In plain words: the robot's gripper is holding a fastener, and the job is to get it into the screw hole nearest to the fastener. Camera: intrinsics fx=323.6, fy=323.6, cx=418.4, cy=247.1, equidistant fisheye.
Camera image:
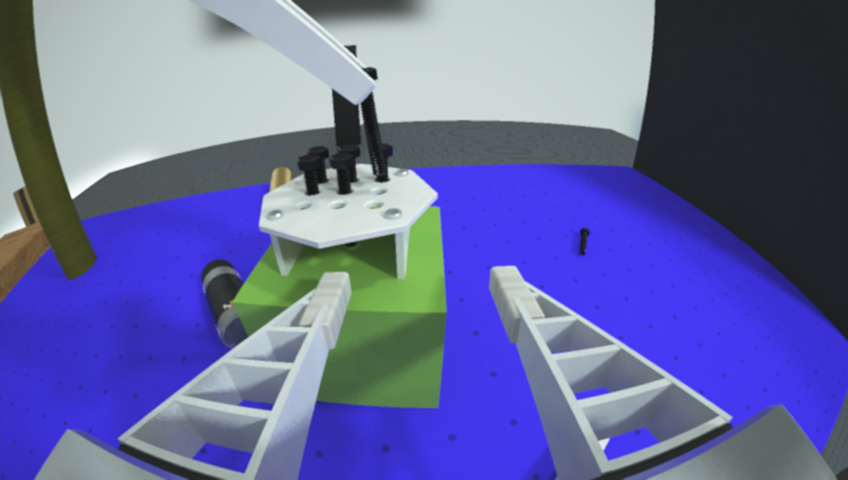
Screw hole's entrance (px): (378,190)
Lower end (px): (379,172)
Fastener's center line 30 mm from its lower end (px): (367,104)
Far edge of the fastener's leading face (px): (379,169)
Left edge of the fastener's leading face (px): (372,174)
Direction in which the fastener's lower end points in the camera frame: [0.10, 0.76, 0.65]
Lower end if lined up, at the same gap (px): (377,172)
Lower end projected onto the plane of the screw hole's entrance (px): (380,191)
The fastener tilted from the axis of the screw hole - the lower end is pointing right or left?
Right
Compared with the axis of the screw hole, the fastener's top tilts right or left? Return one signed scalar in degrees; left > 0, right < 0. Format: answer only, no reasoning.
7
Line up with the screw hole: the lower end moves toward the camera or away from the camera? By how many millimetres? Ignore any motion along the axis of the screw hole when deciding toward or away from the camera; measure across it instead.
Away, 0.8 mm
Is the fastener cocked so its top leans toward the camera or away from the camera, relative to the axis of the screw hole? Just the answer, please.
Toward
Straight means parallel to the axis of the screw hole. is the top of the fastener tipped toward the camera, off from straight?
yes
